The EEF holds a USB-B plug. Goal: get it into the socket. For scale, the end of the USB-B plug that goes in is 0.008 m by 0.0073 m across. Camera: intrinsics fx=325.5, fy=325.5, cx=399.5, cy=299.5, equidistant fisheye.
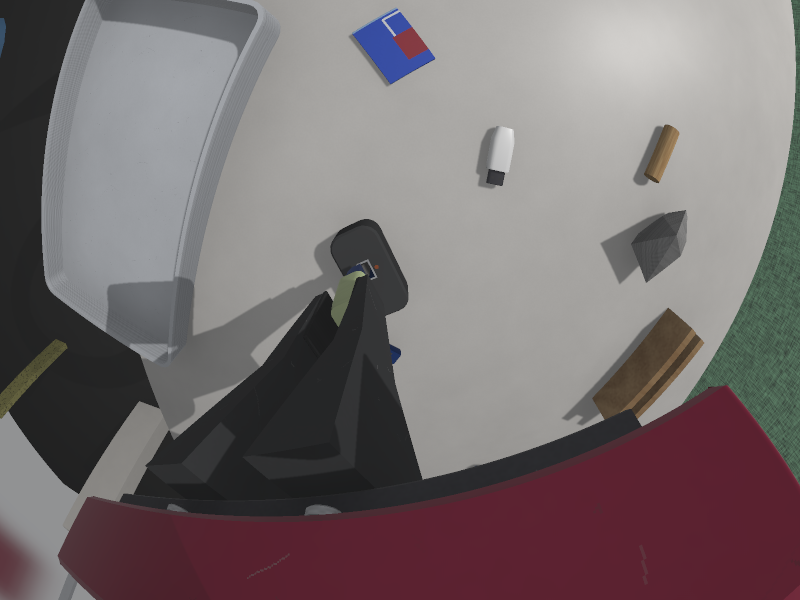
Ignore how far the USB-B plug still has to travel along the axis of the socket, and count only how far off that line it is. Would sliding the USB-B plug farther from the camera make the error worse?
No

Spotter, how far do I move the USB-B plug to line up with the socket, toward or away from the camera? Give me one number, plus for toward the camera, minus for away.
-0.9 mm

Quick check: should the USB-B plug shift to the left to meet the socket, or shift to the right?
It should shift to the right.

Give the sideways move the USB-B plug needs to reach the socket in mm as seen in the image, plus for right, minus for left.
+2.8 mm

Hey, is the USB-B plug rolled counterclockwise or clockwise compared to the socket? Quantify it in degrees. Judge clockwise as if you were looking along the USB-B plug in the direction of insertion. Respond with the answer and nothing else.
0°
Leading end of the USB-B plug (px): [357, 273]
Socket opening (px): [363, 272]
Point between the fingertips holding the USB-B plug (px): [349, 298]
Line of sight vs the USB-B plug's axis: 22°
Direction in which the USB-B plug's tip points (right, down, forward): [-0.05, -0.45, 0.89]
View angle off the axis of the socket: 24°
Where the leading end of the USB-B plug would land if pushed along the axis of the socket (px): [358, 268]
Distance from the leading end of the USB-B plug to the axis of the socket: 3.0 mm
